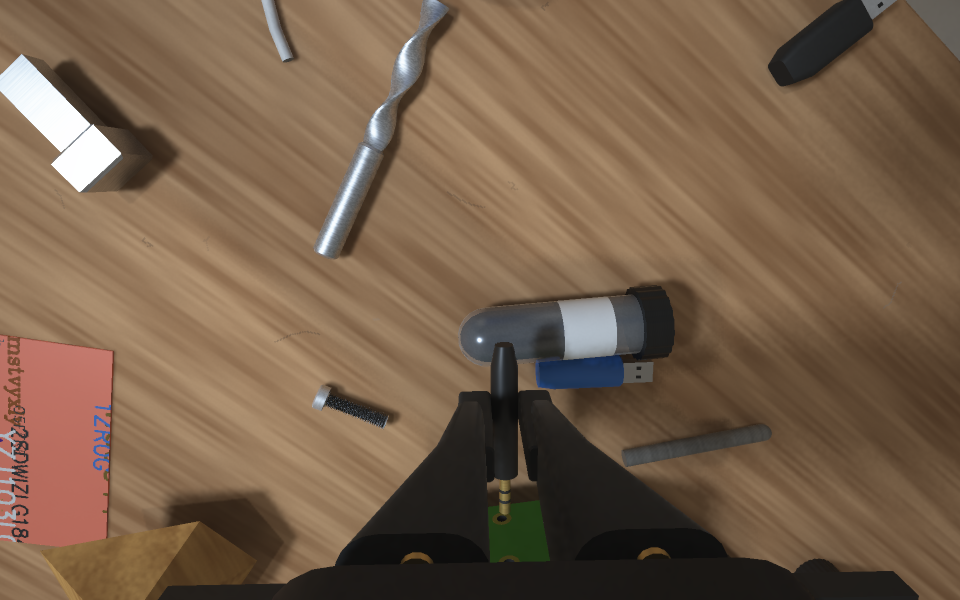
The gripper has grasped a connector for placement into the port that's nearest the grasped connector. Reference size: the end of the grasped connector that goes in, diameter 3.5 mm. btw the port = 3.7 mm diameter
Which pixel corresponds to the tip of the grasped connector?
(505, 512)
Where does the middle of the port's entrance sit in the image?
(508, 563)
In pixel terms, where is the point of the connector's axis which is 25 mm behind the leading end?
(504, 440)
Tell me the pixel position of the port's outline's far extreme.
(508, 558)
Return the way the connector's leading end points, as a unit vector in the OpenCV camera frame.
[0.02, 0.97, 0.23]
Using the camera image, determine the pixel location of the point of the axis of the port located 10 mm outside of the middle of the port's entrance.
(506, 535)
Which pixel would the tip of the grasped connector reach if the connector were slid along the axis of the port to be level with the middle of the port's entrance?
(509, 556)
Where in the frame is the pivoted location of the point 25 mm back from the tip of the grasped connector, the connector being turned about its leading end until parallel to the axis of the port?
(497, 441)
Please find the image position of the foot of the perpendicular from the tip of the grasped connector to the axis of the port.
(504, 518)
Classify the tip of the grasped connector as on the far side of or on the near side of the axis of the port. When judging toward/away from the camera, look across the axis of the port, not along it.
far side
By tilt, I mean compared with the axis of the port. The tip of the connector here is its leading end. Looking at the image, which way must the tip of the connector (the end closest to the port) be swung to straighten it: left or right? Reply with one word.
right
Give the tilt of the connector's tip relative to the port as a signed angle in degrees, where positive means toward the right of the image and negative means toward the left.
-5°
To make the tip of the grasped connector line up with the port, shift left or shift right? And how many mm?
0 mm
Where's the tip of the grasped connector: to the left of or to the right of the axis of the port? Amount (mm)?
0 mm
